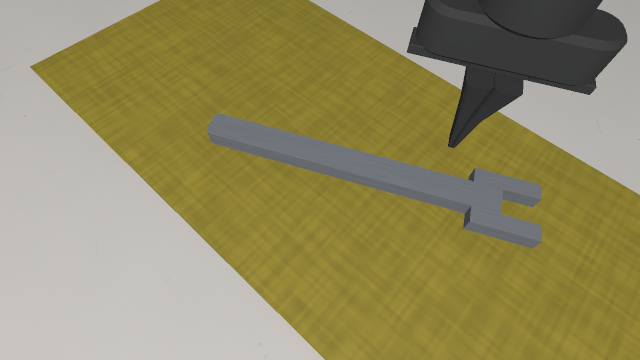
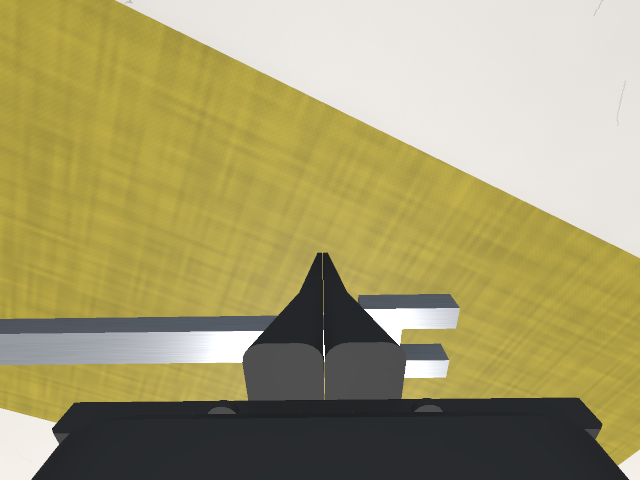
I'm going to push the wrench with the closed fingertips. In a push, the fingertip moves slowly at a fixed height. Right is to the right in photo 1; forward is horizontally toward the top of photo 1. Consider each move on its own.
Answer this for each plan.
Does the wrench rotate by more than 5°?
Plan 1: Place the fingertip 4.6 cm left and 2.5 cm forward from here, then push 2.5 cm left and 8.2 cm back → Yes.
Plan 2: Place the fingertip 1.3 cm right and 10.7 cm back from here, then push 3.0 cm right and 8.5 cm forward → Yes.
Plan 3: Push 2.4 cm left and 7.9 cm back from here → Yes.
